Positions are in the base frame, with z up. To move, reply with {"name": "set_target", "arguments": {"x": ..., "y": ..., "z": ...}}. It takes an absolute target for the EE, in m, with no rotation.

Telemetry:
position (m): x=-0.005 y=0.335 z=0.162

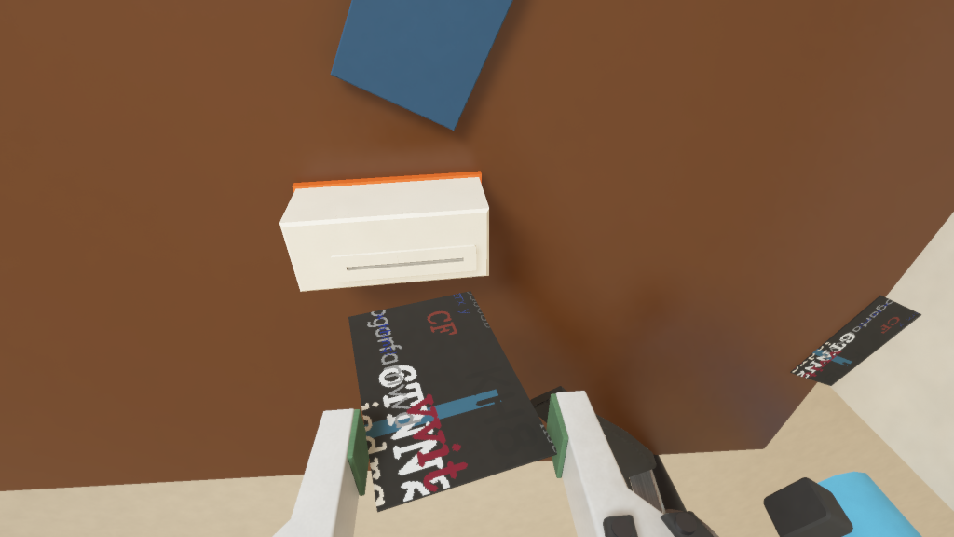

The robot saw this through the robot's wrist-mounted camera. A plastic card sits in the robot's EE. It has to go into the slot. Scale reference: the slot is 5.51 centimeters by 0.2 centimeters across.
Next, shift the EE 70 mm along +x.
{"name": "set_target", "arguments": {"x": 0.065, "y": 0.335, "z": 0.162}}
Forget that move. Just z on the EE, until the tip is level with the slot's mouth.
{"name": "set_target", "arguments": {"x": -0.005, "y": 0.335, "z": 0.138}}
